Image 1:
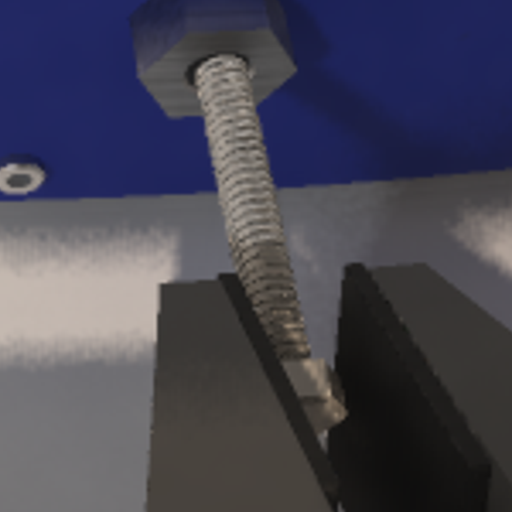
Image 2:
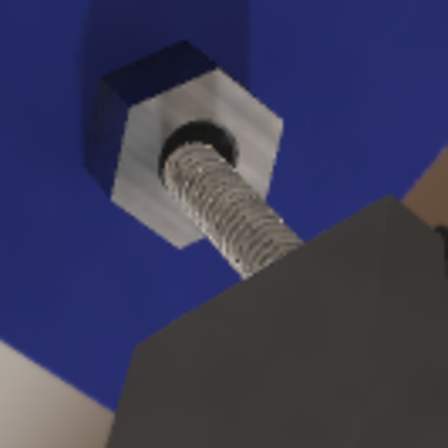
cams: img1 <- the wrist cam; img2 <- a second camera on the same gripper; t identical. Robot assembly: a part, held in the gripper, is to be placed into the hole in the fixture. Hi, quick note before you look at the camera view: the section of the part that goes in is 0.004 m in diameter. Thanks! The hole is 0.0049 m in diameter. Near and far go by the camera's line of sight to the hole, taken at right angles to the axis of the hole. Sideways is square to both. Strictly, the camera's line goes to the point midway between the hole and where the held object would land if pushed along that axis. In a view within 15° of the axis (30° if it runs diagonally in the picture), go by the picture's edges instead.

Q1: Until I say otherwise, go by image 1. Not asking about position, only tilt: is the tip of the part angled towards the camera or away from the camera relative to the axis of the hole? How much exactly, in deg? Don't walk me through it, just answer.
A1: 1° away

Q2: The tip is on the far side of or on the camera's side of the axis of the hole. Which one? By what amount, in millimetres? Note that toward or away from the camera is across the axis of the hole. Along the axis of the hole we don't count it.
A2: 0.7 mm to the camera's side

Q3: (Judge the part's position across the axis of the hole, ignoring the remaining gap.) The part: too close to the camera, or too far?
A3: Too close

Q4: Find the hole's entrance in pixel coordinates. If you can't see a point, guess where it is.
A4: (218, 74)

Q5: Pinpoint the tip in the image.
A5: (220, 70)

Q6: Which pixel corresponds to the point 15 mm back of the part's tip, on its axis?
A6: (255, 234)

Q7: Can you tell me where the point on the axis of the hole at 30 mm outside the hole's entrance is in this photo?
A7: (285, 426)

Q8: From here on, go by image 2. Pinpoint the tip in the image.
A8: (191, 170)

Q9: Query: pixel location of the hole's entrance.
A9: (198, 160)

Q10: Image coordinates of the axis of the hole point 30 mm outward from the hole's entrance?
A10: (412, 377)

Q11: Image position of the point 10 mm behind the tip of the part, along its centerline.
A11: (248, 233)

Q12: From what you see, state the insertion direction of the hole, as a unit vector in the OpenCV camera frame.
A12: [-0.39, -0.43, 0.82]

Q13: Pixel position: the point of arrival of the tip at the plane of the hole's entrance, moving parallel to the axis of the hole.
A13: (190, 169)

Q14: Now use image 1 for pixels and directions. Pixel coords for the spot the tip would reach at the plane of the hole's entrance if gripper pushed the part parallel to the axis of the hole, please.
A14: (220, 68)

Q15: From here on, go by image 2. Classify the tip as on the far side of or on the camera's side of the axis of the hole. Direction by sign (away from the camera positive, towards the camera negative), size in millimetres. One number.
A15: 0.1
